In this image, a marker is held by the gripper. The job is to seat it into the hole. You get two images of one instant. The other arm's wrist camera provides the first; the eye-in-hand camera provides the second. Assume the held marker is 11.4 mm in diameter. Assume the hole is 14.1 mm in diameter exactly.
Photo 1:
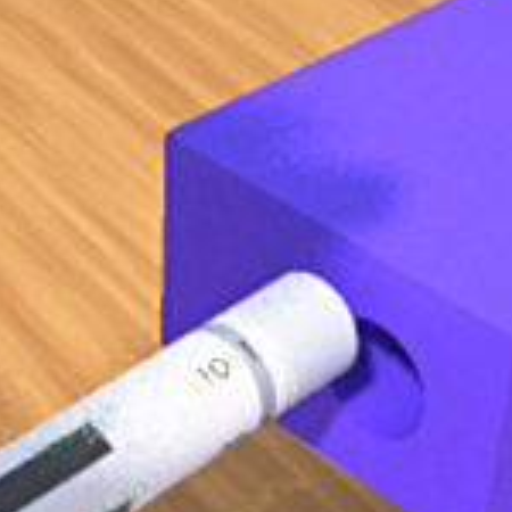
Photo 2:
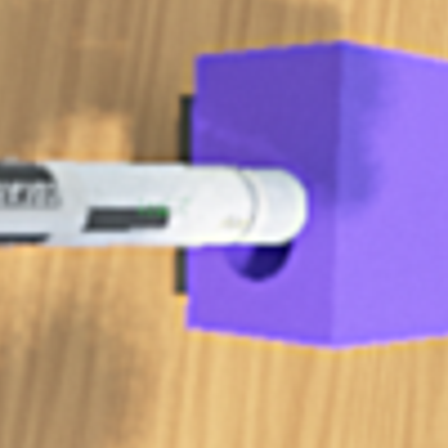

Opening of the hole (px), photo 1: [373, 379]
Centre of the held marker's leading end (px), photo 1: [321, 319]
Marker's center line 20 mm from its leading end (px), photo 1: [181, 408]
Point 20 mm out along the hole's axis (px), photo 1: [235, 464]
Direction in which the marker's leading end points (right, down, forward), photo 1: [0.70, -0.48, 0.53]
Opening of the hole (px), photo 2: [256, 239]
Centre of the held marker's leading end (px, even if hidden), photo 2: [278, 205]
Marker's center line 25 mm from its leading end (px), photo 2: [175, 205]
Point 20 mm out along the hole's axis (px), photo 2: [179, 240]
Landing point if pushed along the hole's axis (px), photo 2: [286, 206]
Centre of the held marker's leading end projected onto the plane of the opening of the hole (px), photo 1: [336, 310]

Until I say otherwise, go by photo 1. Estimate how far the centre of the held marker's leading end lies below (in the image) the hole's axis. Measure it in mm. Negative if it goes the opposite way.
-8

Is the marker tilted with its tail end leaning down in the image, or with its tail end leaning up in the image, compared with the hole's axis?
Down

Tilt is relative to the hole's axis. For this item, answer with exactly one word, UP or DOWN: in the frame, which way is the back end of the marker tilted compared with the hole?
DOWN
